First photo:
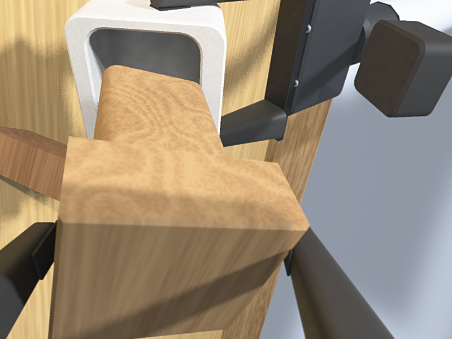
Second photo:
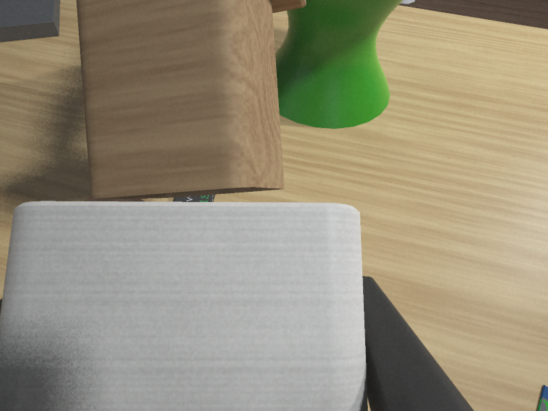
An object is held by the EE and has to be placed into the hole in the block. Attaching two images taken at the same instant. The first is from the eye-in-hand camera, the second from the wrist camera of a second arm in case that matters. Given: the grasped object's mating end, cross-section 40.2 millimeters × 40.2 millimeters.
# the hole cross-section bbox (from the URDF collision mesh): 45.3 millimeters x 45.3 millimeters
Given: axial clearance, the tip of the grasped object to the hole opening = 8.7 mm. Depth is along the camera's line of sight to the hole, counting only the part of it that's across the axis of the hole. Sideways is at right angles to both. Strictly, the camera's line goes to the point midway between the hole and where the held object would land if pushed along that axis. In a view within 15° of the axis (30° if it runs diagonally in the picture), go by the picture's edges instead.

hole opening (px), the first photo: [146, 86]
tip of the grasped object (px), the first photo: [147, 115]
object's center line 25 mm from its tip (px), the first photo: [152, 153]
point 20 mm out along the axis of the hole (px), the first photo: [139, 109]
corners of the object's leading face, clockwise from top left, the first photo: [104, 61], [205, 84], [180, 156], [92, 145]
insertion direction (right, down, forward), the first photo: [-0.04, -0.63, 0.78]
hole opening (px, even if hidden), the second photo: [233, 226]
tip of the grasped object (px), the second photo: [198, 193]
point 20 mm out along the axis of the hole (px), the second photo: [234, 154]
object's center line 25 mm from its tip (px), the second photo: [191, 99]
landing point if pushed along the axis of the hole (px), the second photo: [196, 226]
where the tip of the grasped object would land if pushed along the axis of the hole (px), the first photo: [150, 106]
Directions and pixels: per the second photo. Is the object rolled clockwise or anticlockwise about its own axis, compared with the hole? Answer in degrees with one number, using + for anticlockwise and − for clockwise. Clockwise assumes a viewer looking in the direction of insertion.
-15.6
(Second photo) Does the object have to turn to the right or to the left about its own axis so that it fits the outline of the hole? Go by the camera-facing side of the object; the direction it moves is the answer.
right
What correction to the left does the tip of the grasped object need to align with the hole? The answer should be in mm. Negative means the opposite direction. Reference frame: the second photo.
-9.4
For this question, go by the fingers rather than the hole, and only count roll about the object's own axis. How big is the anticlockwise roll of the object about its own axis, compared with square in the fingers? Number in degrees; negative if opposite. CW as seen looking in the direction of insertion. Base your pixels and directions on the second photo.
-20.8
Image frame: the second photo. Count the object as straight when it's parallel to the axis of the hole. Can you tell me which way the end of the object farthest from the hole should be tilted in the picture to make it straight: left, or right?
Right
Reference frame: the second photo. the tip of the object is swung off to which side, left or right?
right
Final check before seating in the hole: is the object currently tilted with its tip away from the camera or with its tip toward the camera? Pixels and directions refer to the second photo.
It is tilted with its tip 11.2° away from the camera.
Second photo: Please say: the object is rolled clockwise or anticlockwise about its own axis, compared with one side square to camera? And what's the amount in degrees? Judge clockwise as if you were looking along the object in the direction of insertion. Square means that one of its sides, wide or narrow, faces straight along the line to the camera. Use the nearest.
clockwise, 24.5°
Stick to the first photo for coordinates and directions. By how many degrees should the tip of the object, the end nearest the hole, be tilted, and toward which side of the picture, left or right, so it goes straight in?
12.5° to the right
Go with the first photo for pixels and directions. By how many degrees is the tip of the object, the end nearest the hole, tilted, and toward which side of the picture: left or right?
12.5° to the left
